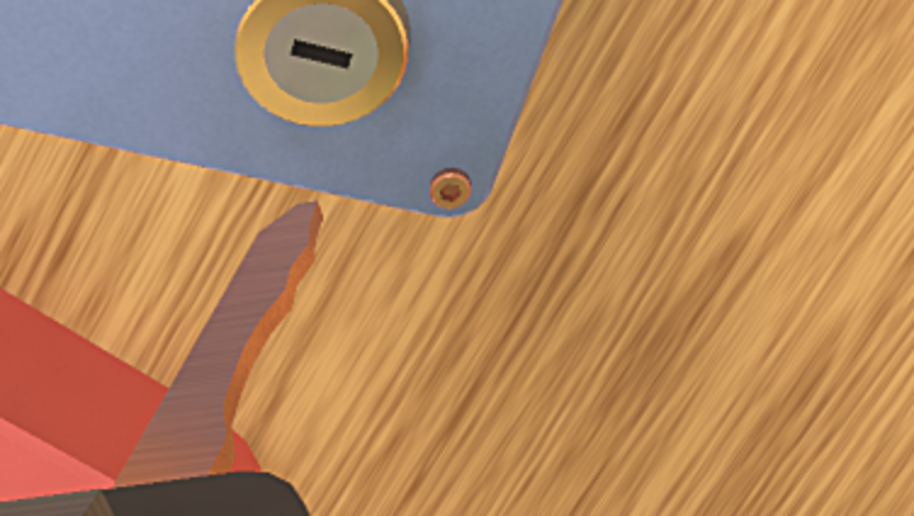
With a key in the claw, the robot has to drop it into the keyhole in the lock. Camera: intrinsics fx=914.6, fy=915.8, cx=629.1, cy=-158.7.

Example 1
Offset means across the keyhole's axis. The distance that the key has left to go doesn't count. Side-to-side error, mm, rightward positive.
3 mm

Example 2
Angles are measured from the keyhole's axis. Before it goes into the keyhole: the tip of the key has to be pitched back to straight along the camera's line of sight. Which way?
Away from the lens

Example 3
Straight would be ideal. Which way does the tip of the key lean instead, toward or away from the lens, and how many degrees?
Toward the lens, 7°

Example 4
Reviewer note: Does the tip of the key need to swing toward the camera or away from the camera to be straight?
The tip needs to swing 7° away from the camera.

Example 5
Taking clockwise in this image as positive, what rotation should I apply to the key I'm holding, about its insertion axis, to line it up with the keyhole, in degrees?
+32°

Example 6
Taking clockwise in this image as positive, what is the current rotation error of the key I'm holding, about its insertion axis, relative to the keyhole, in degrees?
-32°

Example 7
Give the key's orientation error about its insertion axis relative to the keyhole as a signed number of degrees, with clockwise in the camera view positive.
-32°

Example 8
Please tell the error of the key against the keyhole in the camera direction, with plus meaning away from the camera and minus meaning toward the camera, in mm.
+1 mm

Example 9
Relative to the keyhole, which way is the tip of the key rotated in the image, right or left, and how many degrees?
Right, 9 degrees
